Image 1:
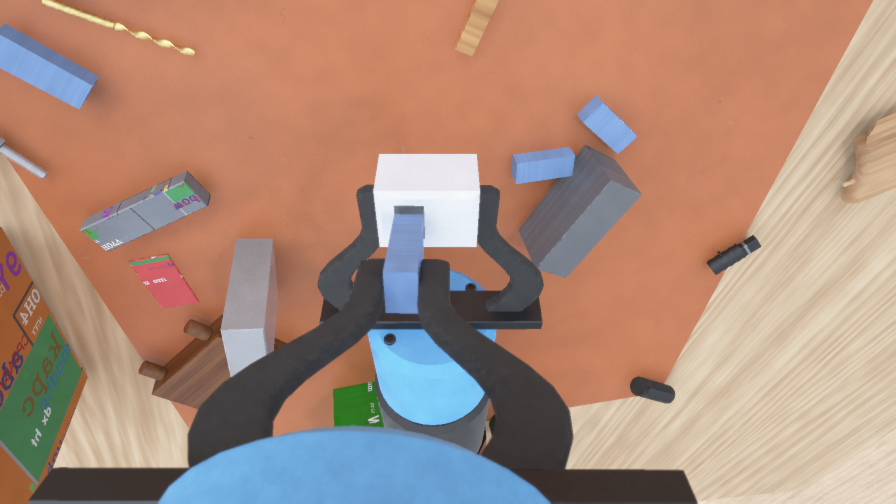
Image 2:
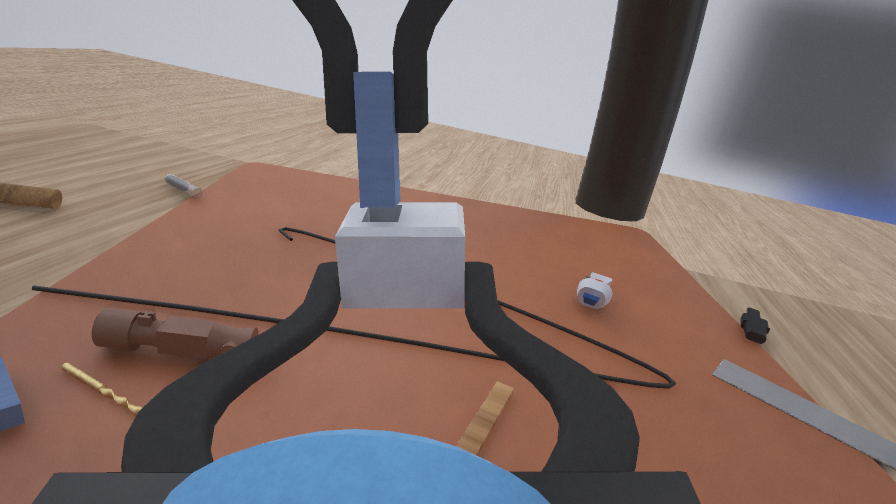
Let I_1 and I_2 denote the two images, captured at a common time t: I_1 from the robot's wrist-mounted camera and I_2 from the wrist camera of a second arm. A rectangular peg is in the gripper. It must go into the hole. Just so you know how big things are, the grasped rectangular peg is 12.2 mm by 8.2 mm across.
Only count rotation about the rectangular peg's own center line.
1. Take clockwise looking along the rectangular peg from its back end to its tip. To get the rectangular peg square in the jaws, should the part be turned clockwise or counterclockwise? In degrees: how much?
0.0°
